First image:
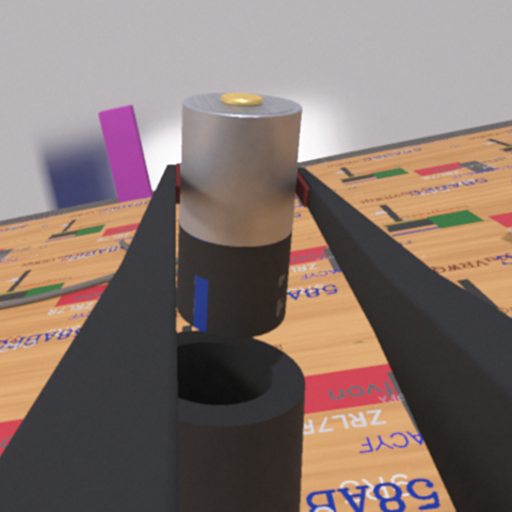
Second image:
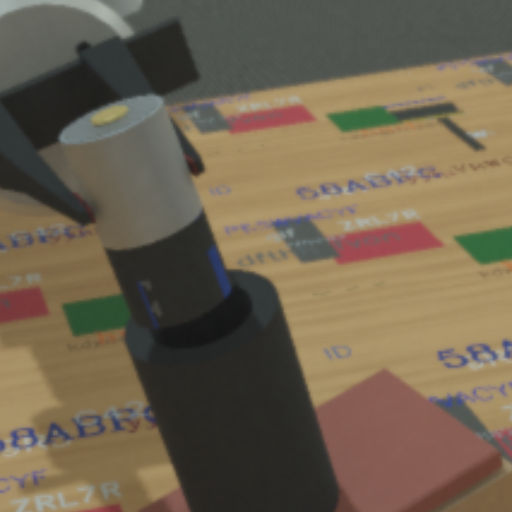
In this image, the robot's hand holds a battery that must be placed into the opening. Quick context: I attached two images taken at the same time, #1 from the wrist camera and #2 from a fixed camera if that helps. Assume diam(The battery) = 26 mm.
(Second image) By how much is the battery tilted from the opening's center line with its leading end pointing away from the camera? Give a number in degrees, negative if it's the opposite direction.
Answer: -9.1
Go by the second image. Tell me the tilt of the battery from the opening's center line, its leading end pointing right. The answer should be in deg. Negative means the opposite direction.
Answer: 1.8
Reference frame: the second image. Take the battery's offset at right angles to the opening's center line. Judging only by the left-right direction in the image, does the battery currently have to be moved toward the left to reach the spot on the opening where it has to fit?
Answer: No
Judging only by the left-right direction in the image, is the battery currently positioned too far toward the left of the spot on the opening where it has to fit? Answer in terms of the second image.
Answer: Yes
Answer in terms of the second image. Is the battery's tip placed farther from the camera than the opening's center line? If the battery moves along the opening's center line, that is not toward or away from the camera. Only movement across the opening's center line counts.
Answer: No
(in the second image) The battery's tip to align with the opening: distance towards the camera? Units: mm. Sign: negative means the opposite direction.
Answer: -9.4
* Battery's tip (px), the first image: (230, 306)
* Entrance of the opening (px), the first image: (212, 370)
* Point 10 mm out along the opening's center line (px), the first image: (213, 327)
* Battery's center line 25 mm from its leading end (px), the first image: (235, 209)
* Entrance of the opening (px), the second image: (200, 315)
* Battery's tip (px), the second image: (182, 302)
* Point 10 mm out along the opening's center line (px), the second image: (189, 283)
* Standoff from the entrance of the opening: 11.3 mm
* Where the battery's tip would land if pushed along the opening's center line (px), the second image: (195, 338)
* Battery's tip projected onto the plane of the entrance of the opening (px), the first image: (228, 352)
